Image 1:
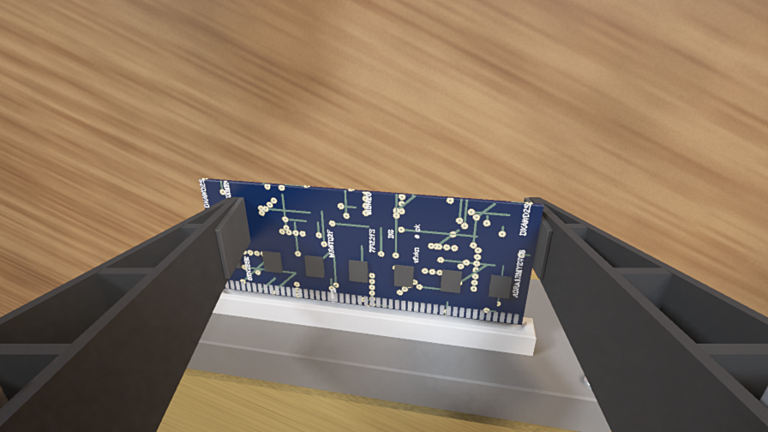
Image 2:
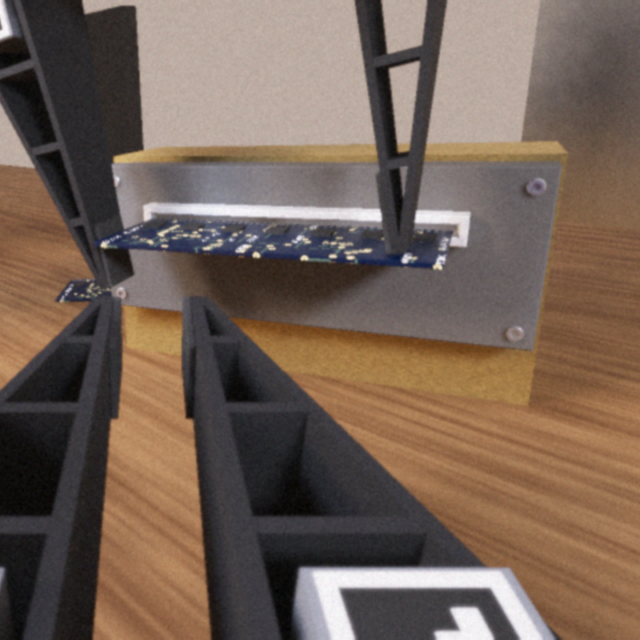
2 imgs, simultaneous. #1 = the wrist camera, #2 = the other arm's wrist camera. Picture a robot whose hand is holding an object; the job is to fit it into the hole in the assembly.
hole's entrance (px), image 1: (362, 305)
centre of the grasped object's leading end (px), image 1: (363, 304)
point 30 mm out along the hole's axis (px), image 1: (360, 222)
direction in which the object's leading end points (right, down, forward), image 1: [0.00, 0.90, 0.44]
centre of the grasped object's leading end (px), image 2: (286, 225)
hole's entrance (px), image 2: (287, 224)
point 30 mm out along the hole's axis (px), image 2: (258, 244)
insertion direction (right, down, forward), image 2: [0.45, -0.32, 0.83]
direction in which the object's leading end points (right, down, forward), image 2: [0.45, -0.32, 0.83]
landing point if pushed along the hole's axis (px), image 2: (287, 225)
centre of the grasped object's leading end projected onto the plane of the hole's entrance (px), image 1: (363, 305)
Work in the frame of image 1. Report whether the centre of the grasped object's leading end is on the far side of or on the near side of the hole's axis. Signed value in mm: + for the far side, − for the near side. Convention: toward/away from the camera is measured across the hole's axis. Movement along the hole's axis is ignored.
0.4
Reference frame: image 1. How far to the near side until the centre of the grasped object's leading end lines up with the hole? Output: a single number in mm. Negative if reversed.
0.4
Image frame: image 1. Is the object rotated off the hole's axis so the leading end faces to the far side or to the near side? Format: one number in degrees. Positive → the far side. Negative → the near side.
0.0
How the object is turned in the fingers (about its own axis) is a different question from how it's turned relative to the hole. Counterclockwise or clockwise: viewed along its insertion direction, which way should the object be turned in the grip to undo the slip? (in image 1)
It should be turned counterclockwise in the grip.
